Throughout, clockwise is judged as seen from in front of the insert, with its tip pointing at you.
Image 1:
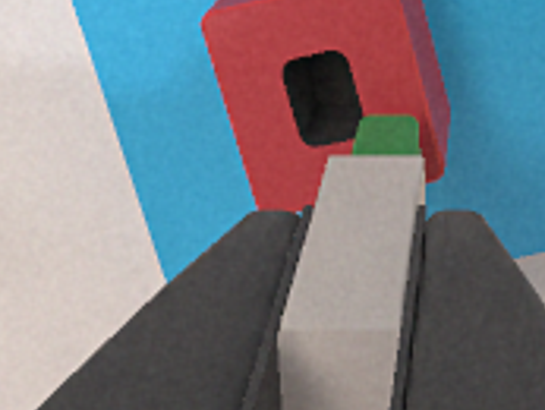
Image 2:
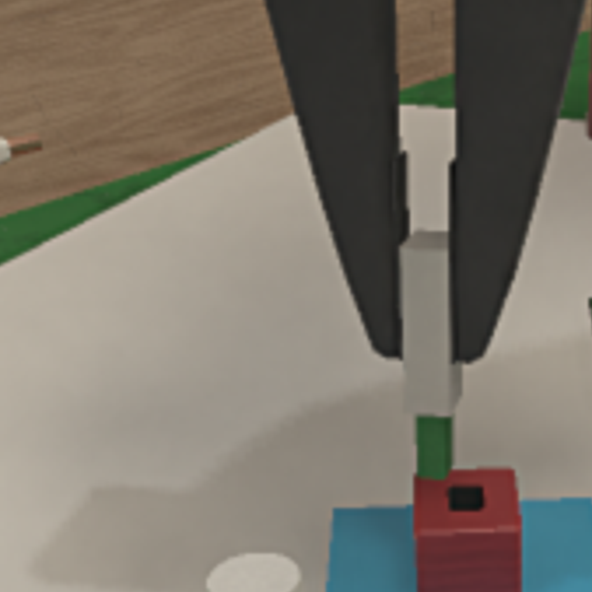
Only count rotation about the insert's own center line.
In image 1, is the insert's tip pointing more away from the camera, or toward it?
away
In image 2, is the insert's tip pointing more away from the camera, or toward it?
away
